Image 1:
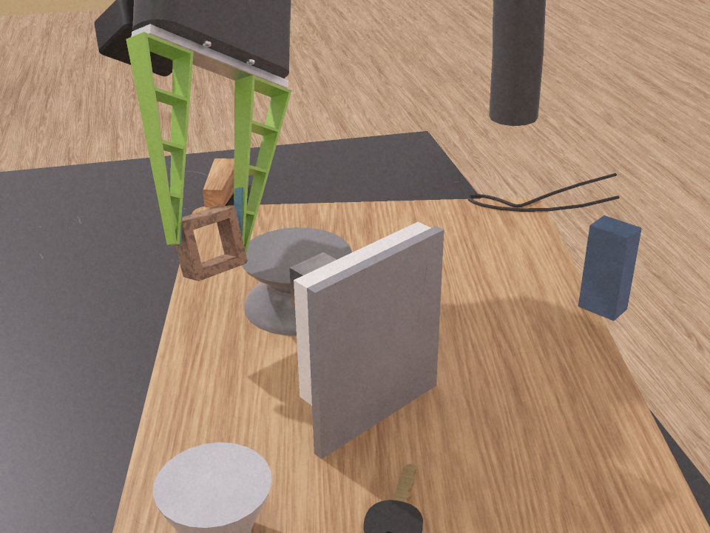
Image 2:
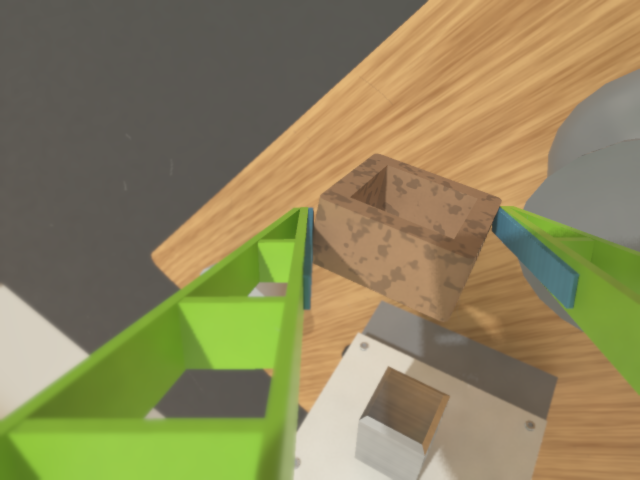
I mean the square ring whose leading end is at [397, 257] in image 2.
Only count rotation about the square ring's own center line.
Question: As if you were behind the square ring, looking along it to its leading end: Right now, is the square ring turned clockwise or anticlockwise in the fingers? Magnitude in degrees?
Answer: clockwise, 27 degrees

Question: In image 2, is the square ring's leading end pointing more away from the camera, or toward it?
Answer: away

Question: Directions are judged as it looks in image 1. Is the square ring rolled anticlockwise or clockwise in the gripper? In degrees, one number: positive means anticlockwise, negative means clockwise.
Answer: +27
